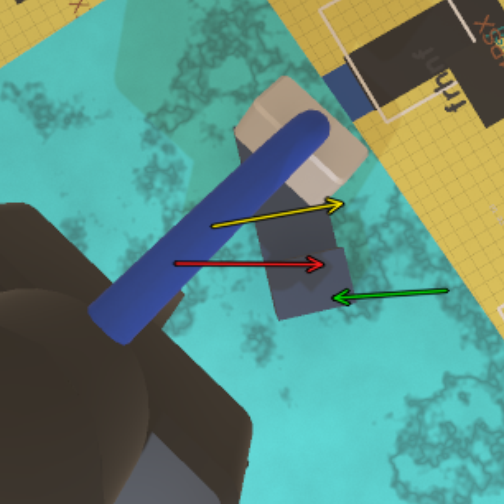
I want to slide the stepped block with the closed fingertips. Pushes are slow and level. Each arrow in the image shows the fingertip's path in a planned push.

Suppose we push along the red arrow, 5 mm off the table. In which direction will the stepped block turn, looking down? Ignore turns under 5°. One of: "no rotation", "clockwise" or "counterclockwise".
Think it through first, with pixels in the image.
The push goes from (175, 263) to (321, 264).
In the image, it goes mostly right.
The center of mass is at (295, 233).
The push's line passes below the center of mass.
Pushing right, below the center of mass, turns it counterclockwise.
Answer: counterclockwise
